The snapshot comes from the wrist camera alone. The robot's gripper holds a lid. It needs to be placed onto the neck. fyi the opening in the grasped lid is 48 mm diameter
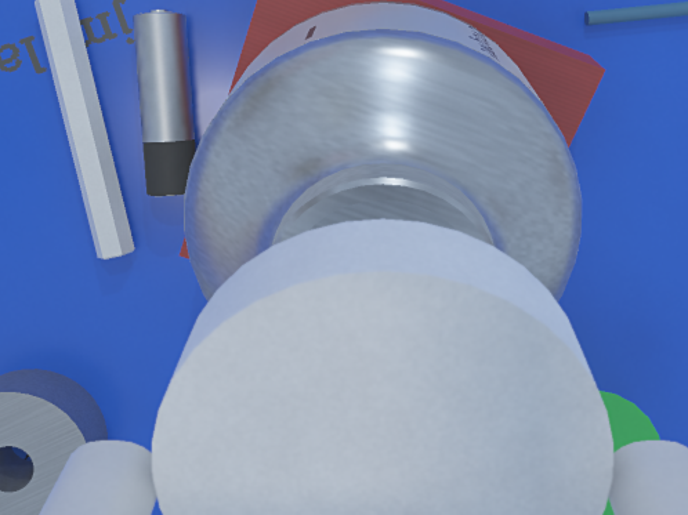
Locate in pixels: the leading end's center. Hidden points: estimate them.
(382, 403)

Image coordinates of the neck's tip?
(382, 289)

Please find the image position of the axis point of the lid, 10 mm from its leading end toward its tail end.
(382, 455)

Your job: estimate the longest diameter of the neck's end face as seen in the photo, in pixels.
227

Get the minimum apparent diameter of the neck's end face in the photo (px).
200

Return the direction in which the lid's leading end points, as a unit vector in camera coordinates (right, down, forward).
[0.00, -0.36, 0.93]

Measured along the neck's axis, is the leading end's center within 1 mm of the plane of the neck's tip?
no

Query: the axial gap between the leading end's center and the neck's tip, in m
0.055

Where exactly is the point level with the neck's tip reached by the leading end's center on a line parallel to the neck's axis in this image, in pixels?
(382, 228)

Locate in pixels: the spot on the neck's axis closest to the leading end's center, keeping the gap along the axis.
(383, 485)

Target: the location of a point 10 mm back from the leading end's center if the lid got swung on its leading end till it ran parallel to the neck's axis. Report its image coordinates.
(382, 455)

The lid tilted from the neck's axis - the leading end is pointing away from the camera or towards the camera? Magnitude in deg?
0°

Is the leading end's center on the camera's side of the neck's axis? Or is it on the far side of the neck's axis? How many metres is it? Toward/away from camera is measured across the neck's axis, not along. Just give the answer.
0.013 m to the camera's side
